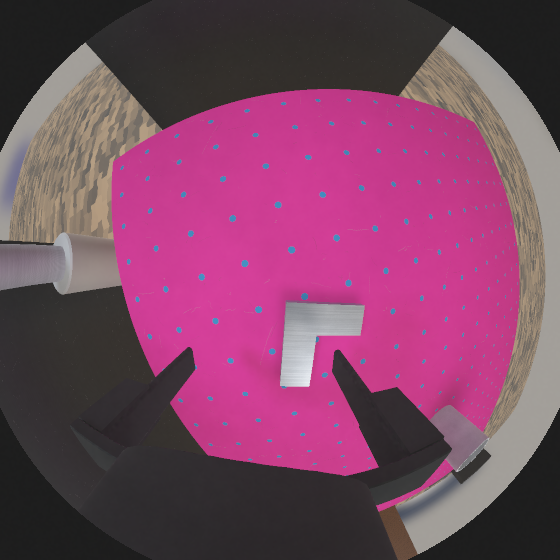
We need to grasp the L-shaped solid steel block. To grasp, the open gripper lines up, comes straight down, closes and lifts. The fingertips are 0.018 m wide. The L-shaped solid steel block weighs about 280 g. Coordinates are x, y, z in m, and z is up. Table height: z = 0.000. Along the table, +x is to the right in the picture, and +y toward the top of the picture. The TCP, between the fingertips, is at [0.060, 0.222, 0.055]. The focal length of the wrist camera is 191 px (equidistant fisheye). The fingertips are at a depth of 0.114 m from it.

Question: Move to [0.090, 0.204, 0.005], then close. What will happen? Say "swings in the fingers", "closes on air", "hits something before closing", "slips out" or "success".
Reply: success

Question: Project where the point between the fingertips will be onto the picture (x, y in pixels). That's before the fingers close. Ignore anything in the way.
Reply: [298, 355]

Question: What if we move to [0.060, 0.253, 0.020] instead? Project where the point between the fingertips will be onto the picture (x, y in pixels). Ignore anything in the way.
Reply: [264, 306]

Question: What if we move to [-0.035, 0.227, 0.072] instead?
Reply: [125, 352]
